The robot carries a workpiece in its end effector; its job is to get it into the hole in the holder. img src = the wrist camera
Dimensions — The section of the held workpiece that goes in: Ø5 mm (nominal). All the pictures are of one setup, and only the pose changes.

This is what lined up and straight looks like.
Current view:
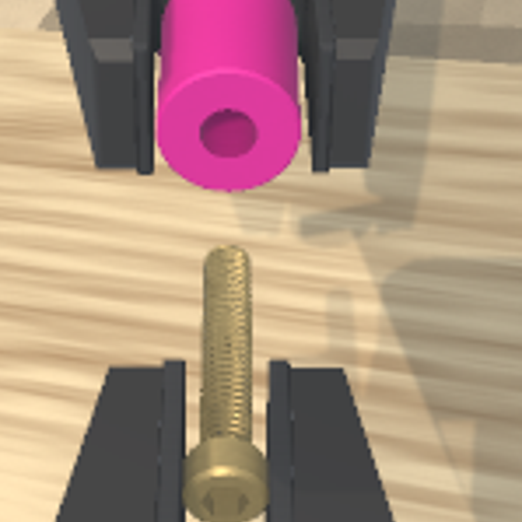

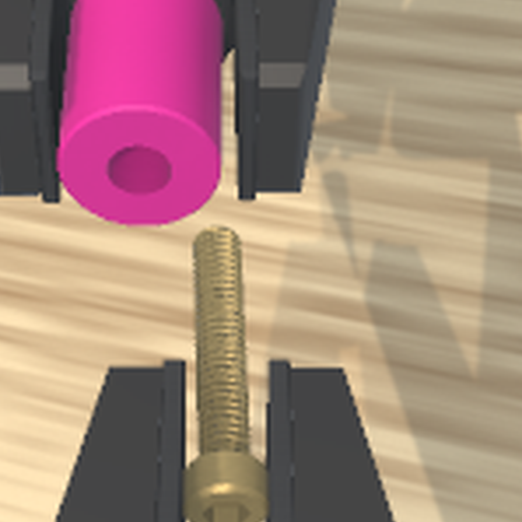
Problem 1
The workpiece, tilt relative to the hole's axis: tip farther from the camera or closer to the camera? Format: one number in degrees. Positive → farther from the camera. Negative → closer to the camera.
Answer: 0
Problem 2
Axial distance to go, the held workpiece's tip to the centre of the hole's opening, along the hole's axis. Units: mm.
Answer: 4.1 mm

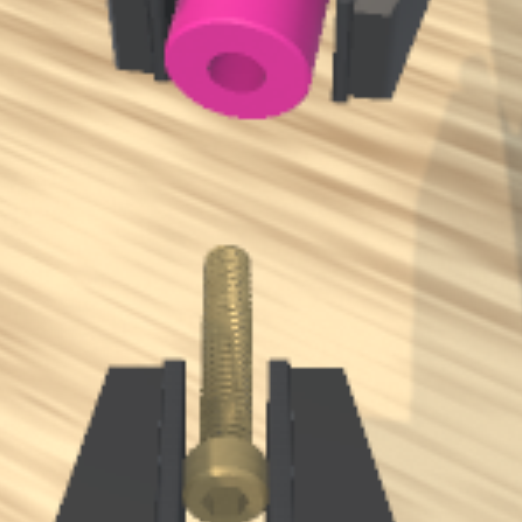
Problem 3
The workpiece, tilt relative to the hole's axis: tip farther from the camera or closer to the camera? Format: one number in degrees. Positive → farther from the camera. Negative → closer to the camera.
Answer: +19
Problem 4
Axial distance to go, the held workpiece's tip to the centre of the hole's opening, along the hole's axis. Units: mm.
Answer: 24.6 mm

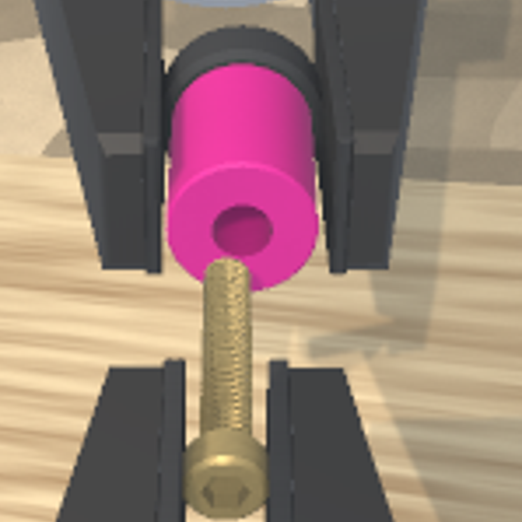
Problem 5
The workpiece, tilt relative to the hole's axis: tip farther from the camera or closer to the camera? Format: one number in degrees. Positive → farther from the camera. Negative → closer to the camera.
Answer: 0
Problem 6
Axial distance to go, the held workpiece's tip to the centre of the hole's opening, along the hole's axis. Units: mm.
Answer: 7.9 mm
